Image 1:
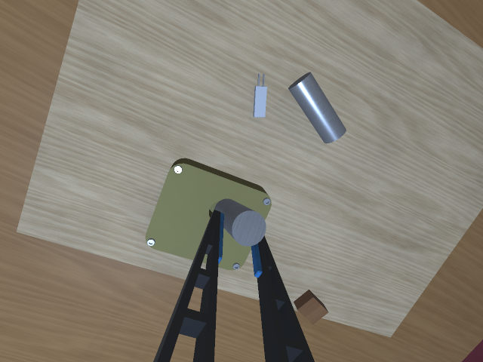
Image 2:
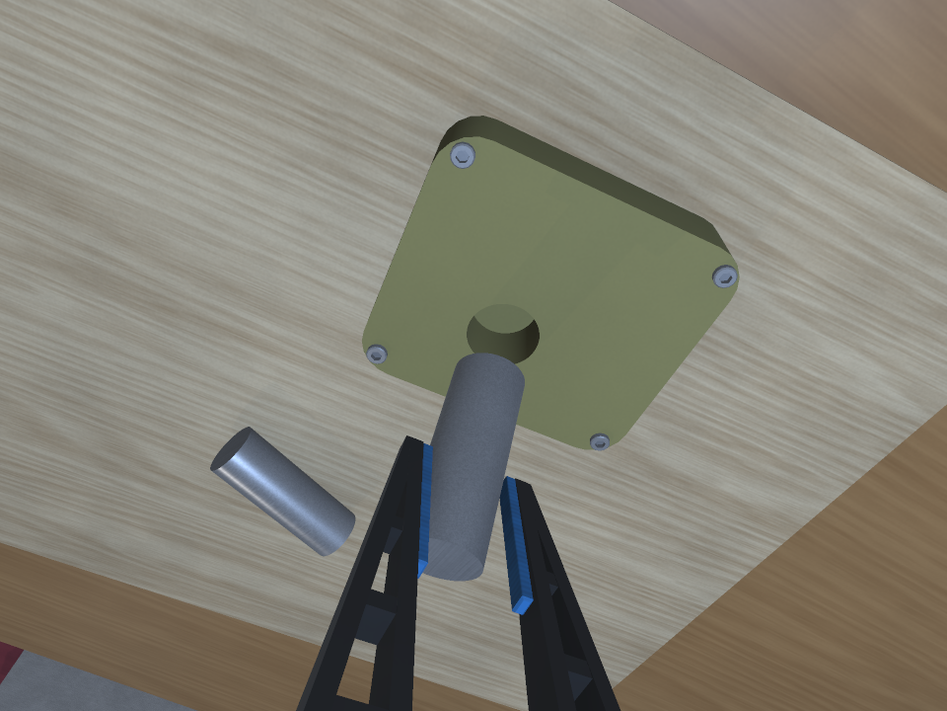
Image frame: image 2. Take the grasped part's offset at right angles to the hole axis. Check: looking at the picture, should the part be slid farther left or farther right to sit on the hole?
Farther right
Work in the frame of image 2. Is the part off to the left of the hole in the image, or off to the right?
It's off to the left.
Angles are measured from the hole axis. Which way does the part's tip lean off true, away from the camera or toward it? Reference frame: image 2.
Toward
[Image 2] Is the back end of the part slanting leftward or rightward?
It slants leftward.
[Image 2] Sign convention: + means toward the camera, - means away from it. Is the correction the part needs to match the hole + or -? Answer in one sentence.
The correction is +.
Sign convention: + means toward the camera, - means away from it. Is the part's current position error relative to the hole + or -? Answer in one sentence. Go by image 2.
The error is -.
